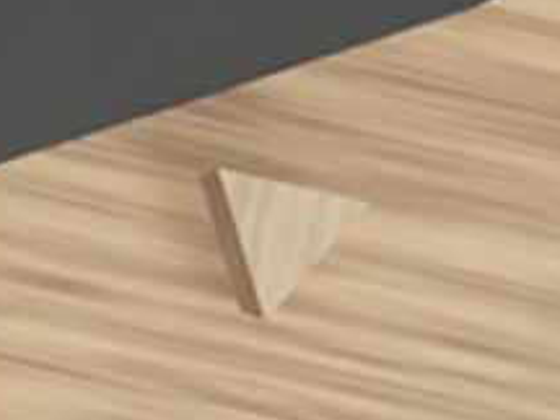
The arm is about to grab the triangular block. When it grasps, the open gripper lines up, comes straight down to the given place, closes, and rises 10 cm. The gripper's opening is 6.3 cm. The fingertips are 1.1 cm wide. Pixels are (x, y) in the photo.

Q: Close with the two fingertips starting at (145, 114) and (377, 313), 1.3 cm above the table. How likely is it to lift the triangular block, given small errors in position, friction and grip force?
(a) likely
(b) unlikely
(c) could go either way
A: a
